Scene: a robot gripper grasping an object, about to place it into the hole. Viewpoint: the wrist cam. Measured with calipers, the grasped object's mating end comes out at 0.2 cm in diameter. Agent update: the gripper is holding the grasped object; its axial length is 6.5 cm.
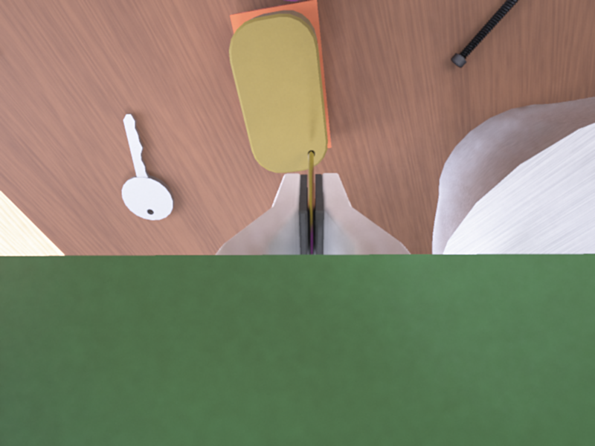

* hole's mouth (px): [311, 153]
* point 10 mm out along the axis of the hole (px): [311, 164]
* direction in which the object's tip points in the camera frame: [0.03, -0.58, 0.82]
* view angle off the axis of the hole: 23°
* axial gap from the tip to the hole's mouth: 3 mm
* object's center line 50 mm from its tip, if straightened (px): [311, 229]
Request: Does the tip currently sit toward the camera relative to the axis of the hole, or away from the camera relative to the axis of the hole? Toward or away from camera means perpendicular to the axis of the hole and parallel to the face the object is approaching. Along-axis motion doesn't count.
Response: toward
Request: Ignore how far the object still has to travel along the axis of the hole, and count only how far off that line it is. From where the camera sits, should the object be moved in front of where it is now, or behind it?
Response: behind
